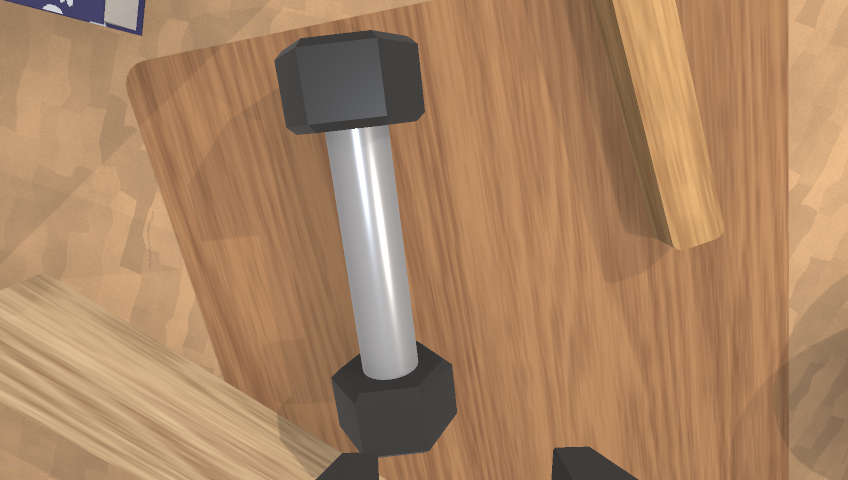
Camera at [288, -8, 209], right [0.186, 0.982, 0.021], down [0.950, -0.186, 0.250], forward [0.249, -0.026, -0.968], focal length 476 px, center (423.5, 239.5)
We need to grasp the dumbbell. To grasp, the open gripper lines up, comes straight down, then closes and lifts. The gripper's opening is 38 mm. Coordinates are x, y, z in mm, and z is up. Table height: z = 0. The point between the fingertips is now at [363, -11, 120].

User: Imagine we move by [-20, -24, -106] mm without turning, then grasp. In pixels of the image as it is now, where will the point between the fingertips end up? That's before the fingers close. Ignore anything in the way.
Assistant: [376, 262]

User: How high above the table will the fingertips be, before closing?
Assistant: 15 mm

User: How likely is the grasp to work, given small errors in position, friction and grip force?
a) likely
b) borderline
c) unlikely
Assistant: a

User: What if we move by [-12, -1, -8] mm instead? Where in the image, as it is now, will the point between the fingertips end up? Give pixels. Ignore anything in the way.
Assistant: [450, 404]
